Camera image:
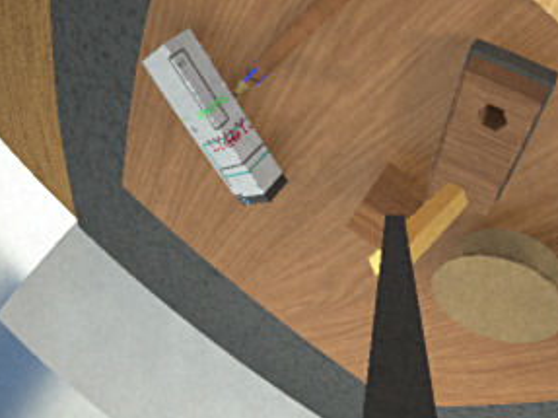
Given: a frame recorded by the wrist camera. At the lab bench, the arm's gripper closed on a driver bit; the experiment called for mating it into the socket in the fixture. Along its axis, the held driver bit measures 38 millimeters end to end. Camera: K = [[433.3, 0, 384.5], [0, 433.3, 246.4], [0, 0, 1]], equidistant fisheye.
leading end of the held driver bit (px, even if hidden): (454, 196)
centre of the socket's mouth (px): (491, 118)
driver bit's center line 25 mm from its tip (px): (410, 240)
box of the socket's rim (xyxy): [477, 105, 505, 130]
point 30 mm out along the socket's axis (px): (466, 170)
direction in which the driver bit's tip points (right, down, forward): [0.56, -0.53, 0.64]
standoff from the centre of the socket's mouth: 0.032 m
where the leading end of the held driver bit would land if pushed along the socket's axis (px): (481, 139)
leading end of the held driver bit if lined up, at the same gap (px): (464, 174)
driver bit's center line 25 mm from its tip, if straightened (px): (423, 257)
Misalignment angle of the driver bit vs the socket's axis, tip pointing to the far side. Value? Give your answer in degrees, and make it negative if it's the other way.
8
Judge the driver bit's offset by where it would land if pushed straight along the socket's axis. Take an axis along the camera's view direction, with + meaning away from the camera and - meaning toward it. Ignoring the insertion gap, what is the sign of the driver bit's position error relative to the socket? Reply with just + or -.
+
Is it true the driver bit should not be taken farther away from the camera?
Yes
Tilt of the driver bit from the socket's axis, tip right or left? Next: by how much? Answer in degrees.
right, 11 deg
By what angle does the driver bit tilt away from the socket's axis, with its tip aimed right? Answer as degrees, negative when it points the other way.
11
